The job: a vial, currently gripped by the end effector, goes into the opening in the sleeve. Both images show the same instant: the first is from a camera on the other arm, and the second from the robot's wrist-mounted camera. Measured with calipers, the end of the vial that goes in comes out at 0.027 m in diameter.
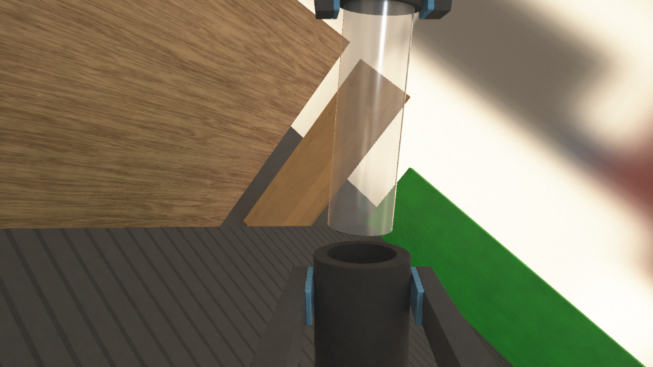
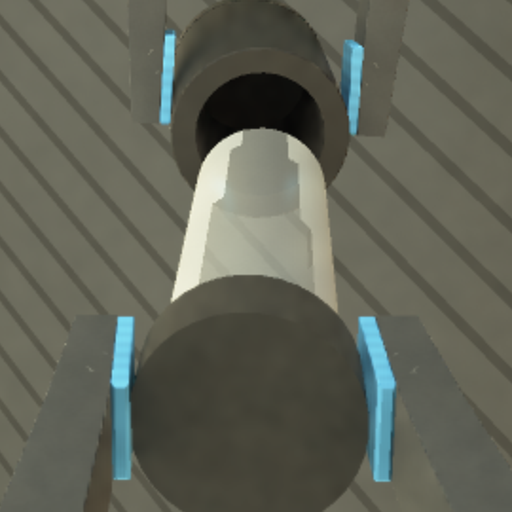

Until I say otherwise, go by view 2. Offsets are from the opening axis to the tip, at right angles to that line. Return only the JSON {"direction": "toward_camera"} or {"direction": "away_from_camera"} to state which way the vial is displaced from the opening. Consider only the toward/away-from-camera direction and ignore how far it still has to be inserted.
{"direction": "away_from_camera"}
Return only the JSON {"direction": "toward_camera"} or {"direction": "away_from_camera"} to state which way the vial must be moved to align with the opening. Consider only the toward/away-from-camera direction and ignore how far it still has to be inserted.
{"direction": "toward_camera"}
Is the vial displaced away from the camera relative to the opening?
Yes
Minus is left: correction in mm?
1.8 mm
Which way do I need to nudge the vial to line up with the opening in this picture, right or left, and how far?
Right, 1.8 mm
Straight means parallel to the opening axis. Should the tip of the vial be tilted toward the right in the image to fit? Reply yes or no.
no
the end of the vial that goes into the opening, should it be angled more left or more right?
left
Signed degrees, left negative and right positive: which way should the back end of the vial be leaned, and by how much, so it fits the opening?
+4°
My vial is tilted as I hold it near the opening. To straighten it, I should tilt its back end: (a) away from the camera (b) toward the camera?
a
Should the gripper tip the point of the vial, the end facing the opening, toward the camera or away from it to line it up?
Toward the camera
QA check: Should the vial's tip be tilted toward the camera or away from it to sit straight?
The tip should be tilted 4° toward the camera.
